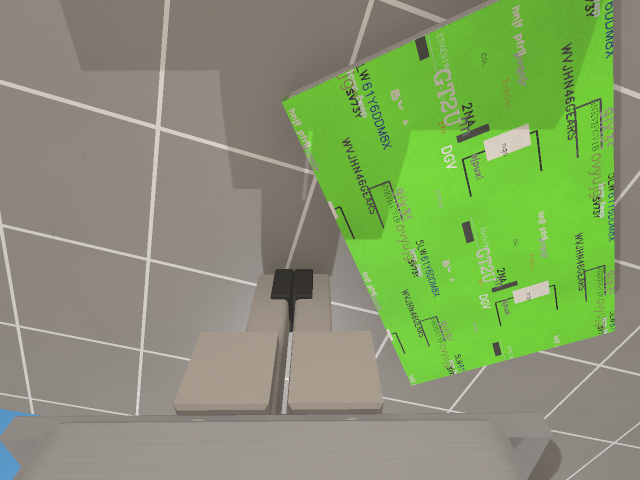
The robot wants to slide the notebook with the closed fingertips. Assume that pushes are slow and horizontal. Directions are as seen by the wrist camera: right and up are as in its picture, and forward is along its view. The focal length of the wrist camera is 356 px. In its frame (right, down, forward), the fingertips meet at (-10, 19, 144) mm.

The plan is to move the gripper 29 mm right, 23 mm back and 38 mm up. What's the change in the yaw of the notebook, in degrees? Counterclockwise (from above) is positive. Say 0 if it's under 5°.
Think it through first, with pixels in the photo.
The push goes from (294, 286) to (374, 183).
In the photo, it goes mostly up.
The center of mass is at (473, 229).
The push's line passes left of the center of mass.
Pushing up, left of the center of mass, turns it clockwise.
Answer: -22

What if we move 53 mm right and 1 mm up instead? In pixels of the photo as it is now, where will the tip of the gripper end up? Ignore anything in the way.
(426, 283)

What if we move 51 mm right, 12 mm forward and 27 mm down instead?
(414, 344)

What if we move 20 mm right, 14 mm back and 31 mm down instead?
(346, 375)
